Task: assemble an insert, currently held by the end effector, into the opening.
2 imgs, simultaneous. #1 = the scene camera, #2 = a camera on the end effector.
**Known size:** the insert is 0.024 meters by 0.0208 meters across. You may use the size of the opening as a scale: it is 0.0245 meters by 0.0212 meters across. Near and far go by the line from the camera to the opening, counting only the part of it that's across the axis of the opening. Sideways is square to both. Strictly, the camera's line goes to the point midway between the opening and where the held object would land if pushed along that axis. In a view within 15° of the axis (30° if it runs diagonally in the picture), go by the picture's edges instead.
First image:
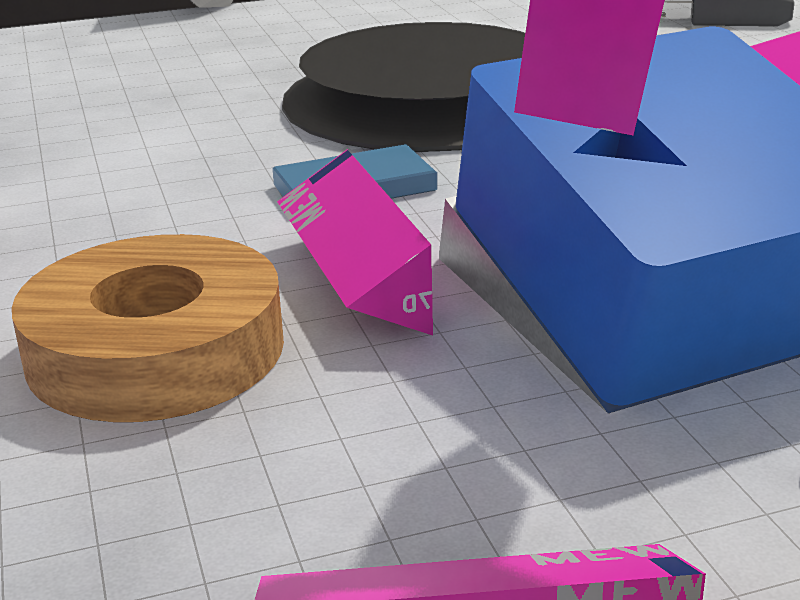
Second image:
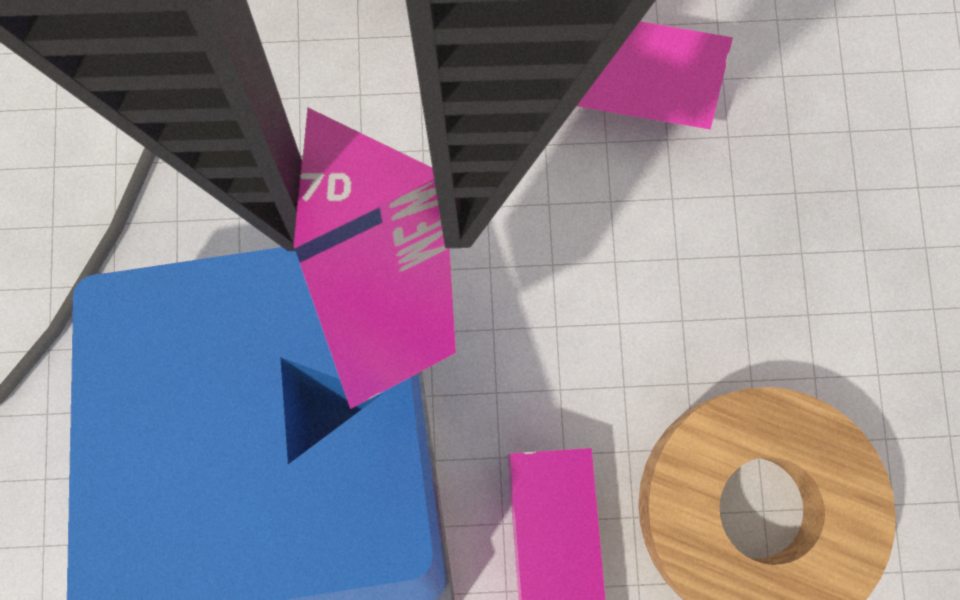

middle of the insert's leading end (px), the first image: (578, 104)
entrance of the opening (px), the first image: (628, 141)
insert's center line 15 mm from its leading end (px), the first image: (590, 40)
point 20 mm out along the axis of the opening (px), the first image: (647, 60)
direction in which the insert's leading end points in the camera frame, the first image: [-0.05, 0.71, 0.70]
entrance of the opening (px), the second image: (316, 404)
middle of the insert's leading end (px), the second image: (387, 353)
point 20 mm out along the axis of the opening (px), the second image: (297, 374)
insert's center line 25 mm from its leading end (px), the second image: (375, 298)
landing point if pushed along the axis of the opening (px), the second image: (396, 376)
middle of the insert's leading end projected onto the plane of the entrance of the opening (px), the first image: (566, 164)
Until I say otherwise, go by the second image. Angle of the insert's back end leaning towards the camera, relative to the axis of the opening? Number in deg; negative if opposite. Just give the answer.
-2
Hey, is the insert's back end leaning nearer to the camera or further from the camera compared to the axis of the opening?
further
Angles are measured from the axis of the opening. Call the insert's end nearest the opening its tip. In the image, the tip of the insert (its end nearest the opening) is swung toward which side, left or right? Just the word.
left
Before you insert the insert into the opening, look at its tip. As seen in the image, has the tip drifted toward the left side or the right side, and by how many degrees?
The left side, 3 degrees
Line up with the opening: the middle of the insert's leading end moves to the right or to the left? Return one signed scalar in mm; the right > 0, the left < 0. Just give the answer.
-18.0
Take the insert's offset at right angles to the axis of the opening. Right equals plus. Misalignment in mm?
18.0 mm
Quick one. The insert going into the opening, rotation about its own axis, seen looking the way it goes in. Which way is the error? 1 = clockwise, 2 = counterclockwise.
1
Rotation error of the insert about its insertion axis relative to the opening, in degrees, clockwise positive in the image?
+8
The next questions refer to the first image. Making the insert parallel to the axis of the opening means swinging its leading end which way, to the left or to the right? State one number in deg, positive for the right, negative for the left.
0
